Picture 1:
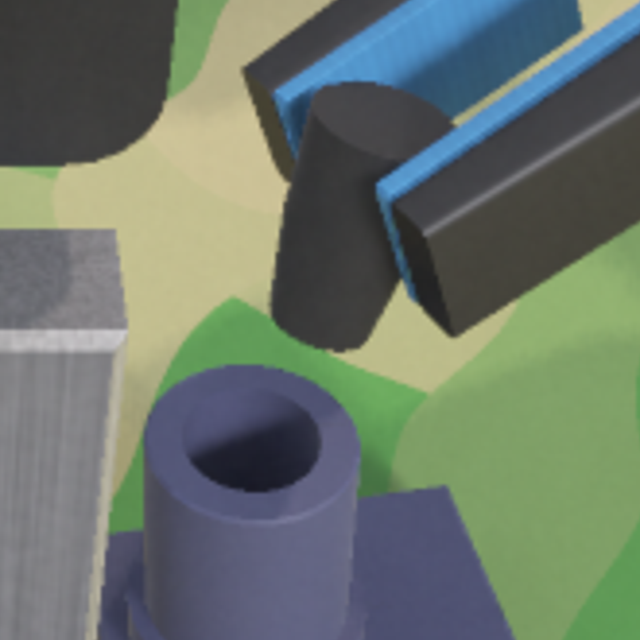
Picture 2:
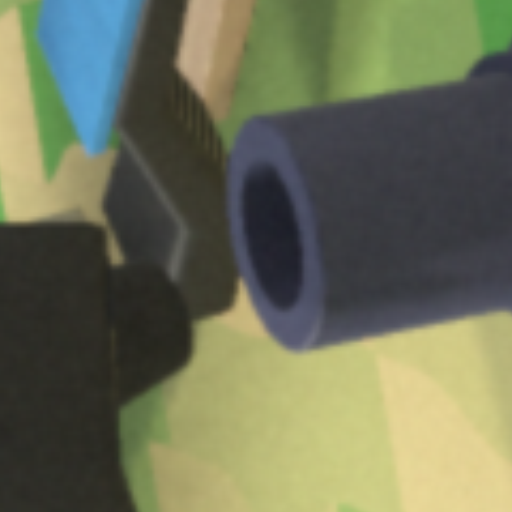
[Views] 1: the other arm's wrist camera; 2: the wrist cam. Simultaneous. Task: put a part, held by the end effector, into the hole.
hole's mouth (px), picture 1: [251, 438]
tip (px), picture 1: [319, 319]
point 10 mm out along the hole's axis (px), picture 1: [253, 371]
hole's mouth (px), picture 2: [271, 235]
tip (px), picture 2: [158, 314]
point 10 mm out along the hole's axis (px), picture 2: [171, 254]
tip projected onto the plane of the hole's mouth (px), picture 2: [303, 286]
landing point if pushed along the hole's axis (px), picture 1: [313, 414]
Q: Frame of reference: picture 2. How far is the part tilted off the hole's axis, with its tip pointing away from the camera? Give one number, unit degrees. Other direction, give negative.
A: 12
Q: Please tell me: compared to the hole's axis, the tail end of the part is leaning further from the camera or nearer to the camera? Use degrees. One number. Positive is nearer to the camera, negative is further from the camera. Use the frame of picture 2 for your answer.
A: 12
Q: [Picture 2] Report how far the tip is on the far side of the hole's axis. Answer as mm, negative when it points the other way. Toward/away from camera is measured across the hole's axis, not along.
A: -5.6
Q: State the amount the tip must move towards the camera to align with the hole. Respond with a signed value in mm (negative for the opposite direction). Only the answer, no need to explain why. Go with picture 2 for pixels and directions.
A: -5.6
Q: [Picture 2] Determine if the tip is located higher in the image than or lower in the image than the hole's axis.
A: lower
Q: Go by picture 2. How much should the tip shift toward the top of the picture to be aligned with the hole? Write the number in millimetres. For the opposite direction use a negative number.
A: 5.2
